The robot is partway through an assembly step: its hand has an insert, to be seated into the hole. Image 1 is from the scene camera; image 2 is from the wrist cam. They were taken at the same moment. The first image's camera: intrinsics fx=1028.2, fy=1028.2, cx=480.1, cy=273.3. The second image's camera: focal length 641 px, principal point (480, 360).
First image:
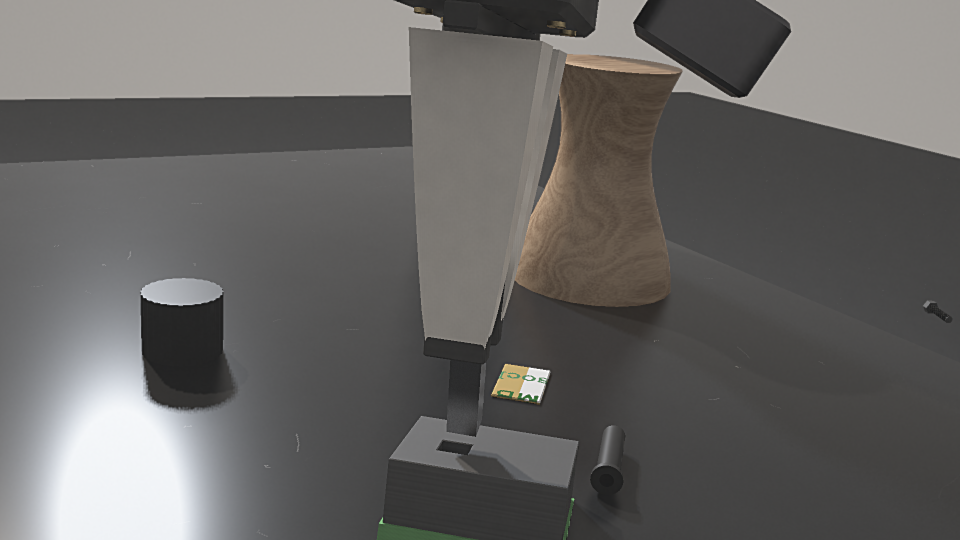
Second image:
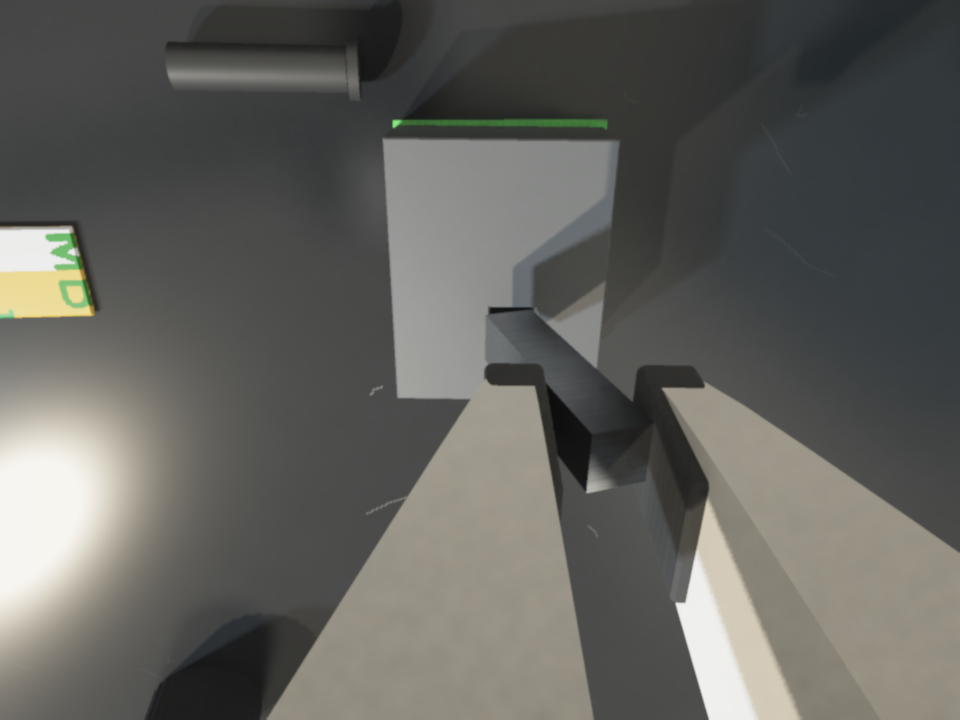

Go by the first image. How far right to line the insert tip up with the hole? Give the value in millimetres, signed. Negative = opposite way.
-2.1
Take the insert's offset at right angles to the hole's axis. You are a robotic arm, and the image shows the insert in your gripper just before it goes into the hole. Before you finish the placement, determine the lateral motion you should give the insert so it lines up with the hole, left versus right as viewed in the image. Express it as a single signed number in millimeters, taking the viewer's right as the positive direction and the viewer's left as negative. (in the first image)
-2.1 mm
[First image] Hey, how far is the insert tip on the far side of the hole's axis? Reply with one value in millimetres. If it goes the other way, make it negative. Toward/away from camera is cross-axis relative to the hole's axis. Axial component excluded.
+0.9
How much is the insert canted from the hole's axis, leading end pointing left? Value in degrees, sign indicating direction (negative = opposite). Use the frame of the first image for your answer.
-2
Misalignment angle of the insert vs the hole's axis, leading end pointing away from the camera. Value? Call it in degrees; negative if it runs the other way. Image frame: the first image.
+18
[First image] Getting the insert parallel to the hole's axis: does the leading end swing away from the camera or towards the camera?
Towards
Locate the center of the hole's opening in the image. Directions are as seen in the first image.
(455, 447)
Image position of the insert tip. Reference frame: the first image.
(464, 425)
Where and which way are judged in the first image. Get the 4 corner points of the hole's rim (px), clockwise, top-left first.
(443, 439), (472, 444), (467, 454), (436, 449)
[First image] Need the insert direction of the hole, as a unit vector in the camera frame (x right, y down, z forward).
[-0.11, 0.98, 0.18]
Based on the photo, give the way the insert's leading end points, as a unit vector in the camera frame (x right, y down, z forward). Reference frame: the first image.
[-0.06, 0.87, 0.49]
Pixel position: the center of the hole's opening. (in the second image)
(512, 329)
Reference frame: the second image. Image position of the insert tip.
(508, 334)
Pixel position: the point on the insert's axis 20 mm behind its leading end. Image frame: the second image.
(549, 380)
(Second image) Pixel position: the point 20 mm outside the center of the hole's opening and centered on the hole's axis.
(516, 374)
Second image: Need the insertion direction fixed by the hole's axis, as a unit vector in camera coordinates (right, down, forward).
[0.01, -0.44, 0.90]
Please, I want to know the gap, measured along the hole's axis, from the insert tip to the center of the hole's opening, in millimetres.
7.1
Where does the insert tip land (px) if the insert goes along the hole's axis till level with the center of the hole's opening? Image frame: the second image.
(507, 320)
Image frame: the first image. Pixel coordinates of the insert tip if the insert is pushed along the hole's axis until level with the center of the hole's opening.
(461, 447)
